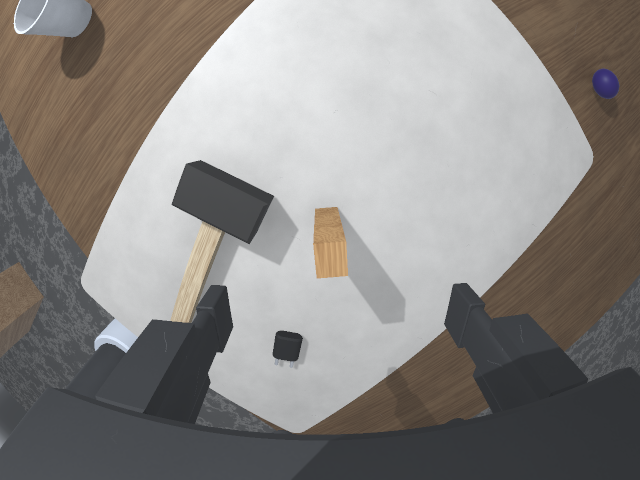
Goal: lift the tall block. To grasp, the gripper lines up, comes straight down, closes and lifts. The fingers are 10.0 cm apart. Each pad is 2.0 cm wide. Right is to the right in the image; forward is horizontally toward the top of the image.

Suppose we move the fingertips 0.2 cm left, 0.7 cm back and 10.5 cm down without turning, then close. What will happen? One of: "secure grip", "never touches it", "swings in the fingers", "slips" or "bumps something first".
secure grip

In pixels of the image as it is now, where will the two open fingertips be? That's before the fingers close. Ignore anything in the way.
(265, 242) and (393, 242)

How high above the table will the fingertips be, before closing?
7.0 cm

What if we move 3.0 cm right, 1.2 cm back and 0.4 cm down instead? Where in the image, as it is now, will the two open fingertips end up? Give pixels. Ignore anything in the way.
(297, 324) and (489, 315)

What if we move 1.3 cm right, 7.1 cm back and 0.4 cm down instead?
(273, 404) and (438, 396)

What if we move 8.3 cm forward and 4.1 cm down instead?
(240, 118) and (434, 122)

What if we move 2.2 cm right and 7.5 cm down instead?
(292, 247) and (435, 247)

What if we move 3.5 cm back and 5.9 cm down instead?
(260, 305) and (406, 303)

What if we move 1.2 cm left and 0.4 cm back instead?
(208, 314) and (423, 314)

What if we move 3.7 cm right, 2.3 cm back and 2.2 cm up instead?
(311, 383) and (517, 362)
